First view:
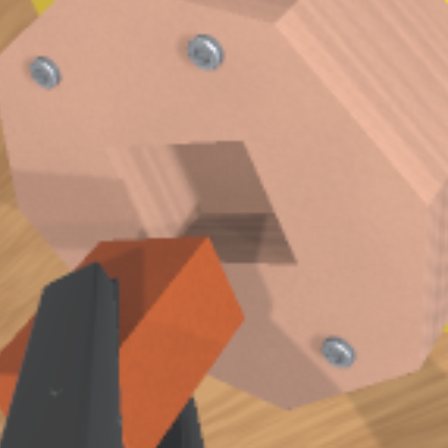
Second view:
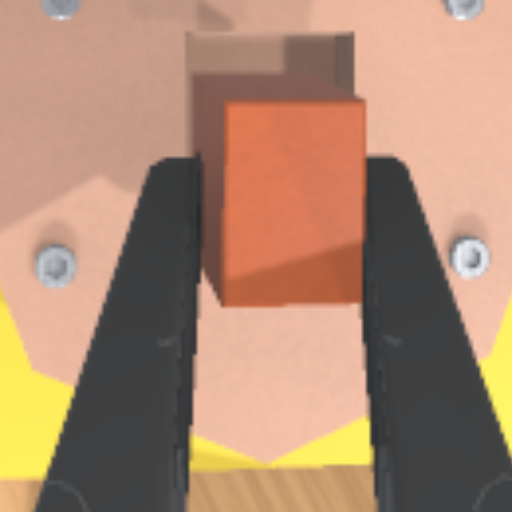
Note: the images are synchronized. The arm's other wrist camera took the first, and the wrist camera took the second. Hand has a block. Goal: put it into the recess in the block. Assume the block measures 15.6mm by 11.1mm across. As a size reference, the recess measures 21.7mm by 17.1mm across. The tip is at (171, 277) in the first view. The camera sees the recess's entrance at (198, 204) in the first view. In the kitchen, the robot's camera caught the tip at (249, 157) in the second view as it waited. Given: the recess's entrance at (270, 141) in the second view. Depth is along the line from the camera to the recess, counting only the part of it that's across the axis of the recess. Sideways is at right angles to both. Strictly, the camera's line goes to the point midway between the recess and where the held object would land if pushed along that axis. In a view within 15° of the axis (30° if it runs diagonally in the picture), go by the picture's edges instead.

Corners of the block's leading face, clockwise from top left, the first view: (101, 239), (209, 234), (246, 316), (138, 316)
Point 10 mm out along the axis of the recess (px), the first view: (152, 255)
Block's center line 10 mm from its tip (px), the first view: (127, 333)
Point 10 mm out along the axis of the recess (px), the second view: (286, 147)
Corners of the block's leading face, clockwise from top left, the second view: (191, 73), (309, 72), (307, 242), (188, 244)
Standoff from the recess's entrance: 9.6 mm
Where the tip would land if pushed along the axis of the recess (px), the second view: (236, 152)
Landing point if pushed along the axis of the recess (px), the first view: (215, 227)

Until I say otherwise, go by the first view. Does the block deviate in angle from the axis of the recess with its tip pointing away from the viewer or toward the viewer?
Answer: Away

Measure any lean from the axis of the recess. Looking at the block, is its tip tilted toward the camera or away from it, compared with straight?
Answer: away

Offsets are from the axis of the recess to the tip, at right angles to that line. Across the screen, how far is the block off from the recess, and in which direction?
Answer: 3.3 mm to the right

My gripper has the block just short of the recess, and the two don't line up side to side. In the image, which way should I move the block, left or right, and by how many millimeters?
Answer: Left, 3.3 mm

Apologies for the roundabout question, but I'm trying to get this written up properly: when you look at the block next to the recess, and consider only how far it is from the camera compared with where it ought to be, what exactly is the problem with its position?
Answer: It's too far from the camera
